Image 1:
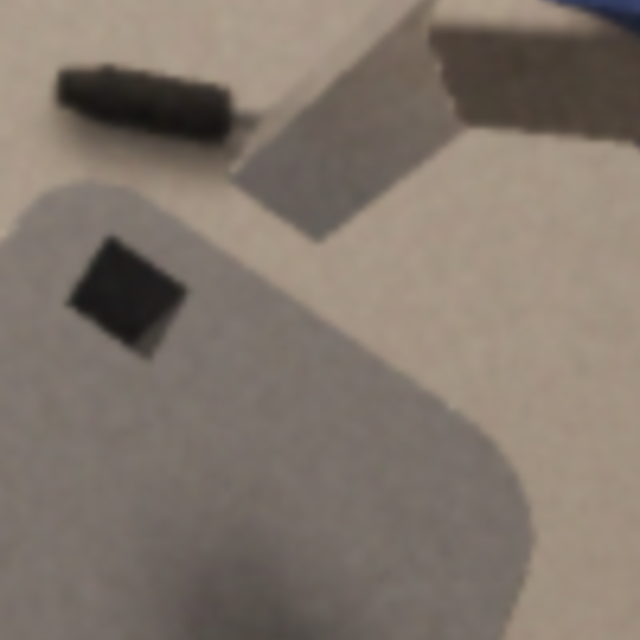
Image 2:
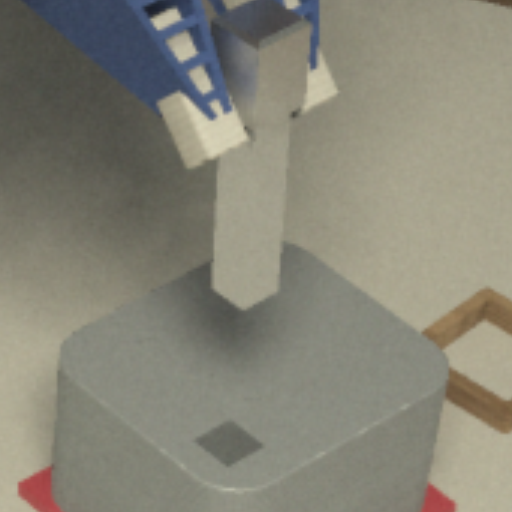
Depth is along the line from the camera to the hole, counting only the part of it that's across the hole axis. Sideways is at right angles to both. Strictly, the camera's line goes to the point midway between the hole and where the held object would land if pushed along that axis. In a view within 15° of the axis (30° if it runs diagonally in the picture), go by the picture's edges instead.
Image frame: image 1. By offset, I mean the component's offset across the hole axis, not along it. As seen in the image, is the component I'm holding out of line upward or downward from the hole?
downward

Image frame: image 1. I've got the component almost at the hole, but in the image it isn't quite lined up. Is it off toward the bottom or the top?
bottom
